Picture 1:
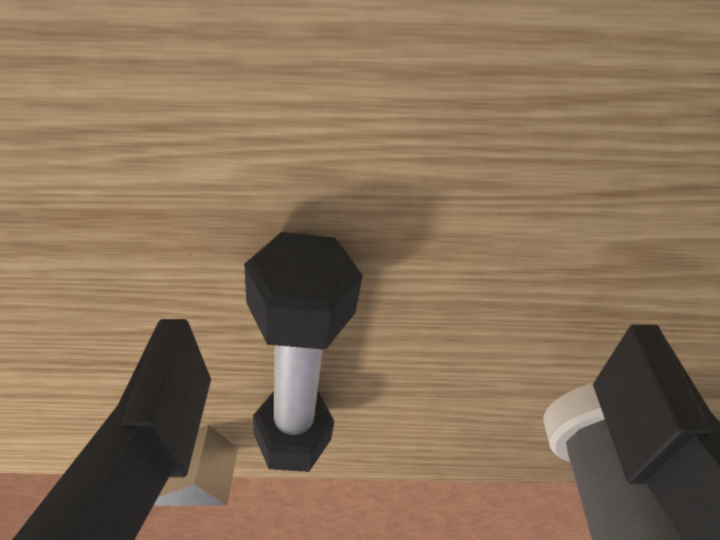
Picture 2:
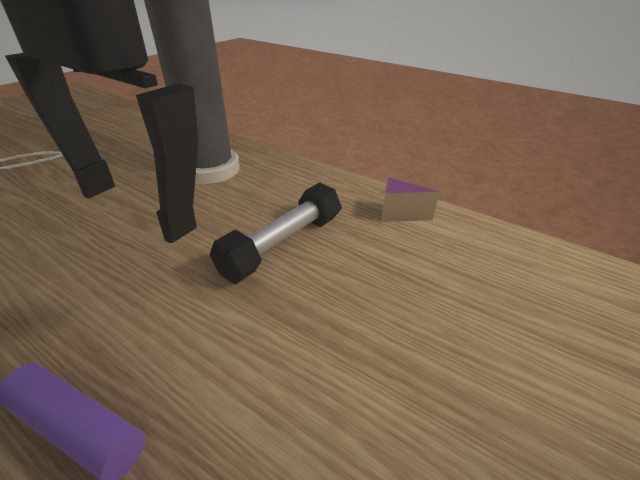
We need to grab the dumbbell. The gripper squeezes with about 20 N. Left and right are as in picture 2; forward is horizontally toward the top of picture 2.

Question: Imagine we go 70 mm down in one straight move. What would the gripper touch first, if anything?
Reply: Nothing
